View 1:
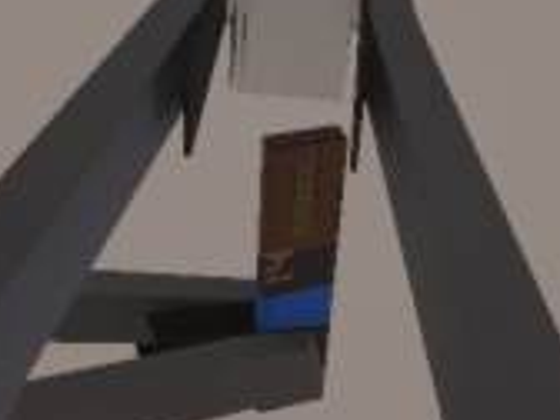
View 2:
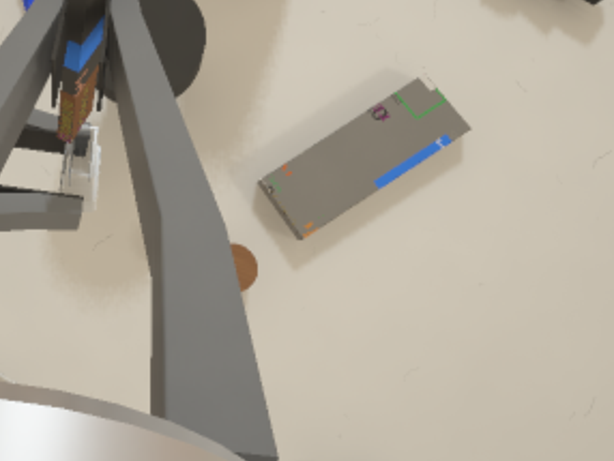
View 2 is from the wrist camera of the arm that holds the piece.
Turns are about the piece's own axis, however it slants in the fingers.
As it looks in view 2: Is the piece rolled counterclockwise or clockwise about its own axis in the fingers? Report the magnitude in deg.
clockwise, 23.1 degrees
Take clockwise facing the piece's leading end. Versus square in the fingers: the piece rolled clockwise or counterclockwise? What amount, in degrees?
counterclockwise, 23.1 degrees
